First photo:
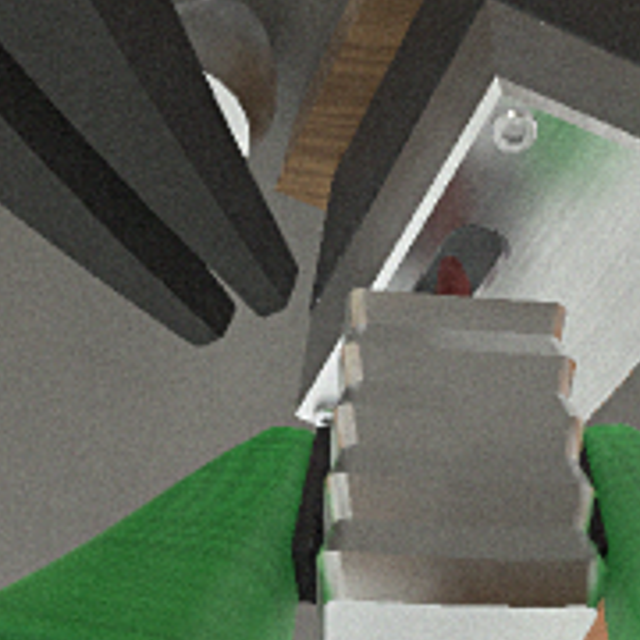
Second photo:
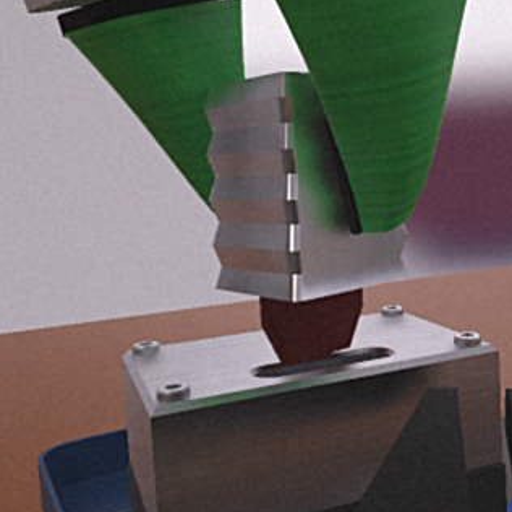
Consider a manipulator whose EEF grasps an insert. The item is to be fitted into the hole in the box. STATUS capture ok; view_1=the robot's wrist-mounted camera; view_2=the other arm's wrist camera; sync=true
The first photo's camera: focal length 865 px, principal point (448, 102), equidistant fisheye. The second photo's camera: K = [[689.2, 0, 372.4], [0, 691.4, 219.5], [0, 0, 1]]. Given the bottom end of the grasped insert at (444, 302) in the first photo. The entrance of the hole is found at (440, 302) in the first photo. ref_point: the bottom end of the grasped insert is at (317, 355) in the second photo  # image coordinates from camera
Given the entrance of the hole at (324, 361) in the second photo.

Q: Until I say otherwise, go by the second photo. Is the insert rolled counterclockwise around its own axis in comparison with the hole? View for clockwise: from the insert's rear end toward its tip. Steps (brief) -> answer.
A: Across its tip, its midline runs from (283, 365) to (348, 345)
Matched to the hole, that would run from (275, 362) to (356, 348)
So it's rolled about 20° counterclockwise
So: yes
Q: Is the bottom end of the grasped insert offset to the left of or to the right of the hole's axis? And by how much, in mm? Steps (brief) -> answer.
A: Tip at (317, 355), hole at (324, 361)
Gap along the axis ≈ 1.9 mm
Pushed straight in, it lands at (317, 363)
Its miss has a component of 7.3 px left
Scale that way ≈ 4.31 px/mm
Offset = 7.3 / 4.31 = 1.7 mm
So: left, 1.7 mm
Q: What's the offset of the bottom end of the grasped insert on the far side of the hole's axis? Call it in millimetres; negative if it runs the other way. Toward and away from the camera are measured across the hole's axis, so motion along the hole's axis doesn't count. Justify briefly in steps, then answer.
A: The second photo: tip at (317, 355), hole at (324, 361)
The first photo: tip at (444, 302), hole at (440, 302)
Let g be the gap along the axis, d the offset away from the second photo's camera, and s the offset to the right in the second photo
s ≈ -1.7 mm
In the second photo it looks 1.6 mm out along the axis: 0.96 g + 0.27 d = 1.6
In the first photo it looks 0.6 mm across the axis (right is positive): 0.69 d - 0.72 s = 0.6
Solving: g = 1.9 mm, d = -0.9 mm
So: -0.9
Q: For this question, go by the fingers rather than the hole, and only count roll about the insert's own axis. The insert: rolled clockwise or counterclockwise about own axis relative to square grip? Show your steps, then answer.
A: Across its tip, its midline runs from (283, 365) to (348, 345)
Square in the fingers, that would run from (286, 366) to (345, 345)
So it's rolled about 7° clockwise
So: clockwise
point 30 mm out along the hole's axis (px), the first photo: (440, 447)
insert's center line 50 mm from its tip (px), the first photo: (447, 577)
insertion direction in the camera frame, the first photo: [-0.01, -0.51, 0.86]
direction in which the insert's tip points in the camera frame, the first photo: [-0.01, -0.51, 0.86]
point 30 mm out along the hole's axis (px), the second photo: (318, 233)
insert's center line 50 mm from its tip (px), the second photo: (305, 137)
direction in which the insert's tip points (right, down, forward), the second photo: [0.05, 1.00, 0.08]
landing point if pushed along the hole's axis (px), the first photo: (444, 294)
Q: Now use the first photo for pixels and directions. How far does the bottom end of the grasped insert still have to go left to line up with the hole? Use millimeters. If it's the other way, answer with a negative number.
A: 0.6
